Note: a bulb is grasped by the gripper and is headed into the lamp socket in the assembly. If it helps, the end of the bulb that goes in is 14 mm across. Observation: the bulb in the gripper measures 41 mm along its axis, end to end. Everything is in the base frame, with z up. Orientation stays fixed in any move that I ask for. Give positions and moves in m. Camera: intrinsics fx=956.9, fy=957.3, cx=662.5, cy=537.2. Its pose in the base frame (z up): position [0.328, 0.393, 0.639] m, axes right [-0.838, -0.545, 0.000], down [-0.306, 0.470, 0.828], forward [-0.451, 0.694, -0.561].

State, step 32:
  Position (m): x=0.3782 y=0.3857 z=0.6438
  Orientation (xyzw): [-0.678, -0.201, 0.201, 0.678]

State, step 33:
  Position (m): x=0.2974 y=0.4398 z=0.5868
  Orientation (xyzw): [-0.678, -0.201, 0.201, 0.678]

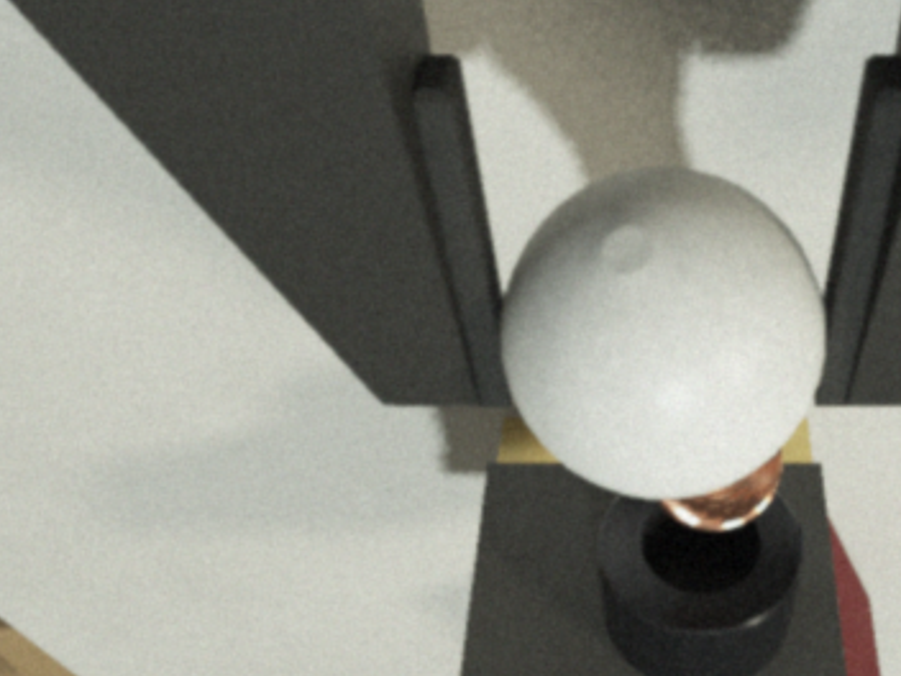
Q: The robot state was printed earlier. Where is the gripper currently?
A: x=0.2974 y=0.4398 z=0.5868

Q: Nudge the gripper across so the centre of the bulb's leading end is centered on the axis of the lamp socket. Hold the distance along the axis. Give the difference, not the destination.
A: x=0.0008 y=0.0005 z=-0.0027
